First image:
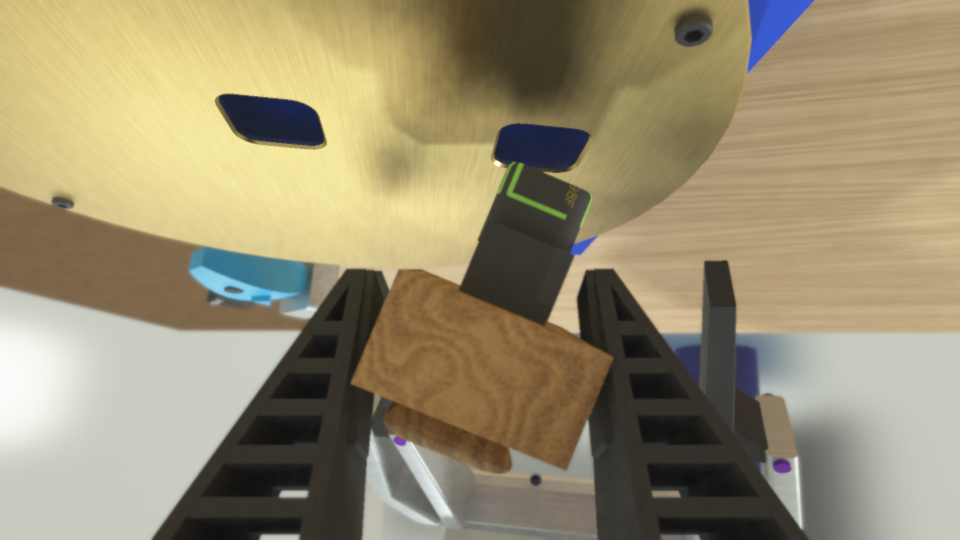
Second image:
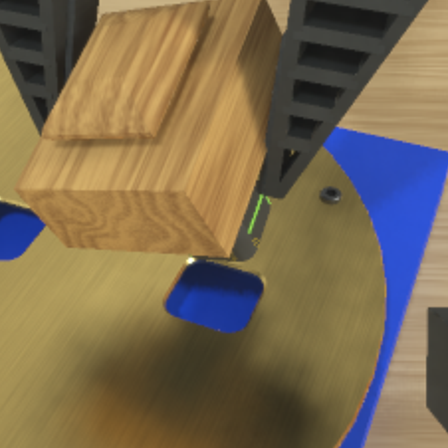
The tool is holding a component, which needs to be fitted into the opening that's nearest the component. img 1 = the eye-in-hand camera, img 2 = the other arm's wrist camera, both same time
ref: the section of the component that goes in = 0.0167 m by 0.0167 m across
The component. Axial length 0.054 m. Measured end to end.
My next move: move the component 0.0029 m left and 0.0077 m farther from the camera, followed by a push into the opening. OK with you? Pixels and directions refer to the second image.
Not yet. That move goes the wrong way. Tilt the component's rear end 22.9° right and 10.2° farther from the camera, pivoting on its leading end. Shift the component 0.0029 m left and 0.0077 m closer to the camera. Then push it straight in.
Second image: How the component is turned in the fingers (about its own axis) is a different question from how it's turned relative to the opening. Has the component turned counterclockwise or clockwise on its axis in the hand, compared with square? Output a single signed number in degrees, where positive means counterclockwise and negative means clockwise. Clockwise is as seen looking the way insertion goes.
-1.8
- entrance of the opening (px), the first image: (539, 150)
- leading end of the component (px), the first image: (547, 183)
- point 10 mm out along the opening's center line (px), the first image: (538, 193)
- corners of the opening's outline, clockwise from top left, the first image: (502, 122), (595, 132), (570, 173), (491, 165)
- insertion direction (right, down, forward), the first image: [0.05, -0.96, 0.28]
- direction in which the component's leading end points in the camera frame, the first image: [0.38, -0.92, 0.01]
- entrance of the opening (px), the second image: (215, 292)
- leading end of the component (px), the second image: (230, 229)
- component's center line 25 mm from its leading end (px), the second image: (182, 157)
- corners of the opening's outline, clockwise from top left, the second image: (192, 253), (269, 276), (240, 335), (158, 309)
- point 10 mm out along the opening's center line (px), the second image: (215, 259)
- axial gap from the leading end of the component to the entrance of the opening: 0.0116 m
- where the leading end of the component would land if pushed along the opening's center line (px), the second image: (228, 267)
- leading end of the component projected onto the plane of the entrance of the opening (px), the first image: (548, 130)
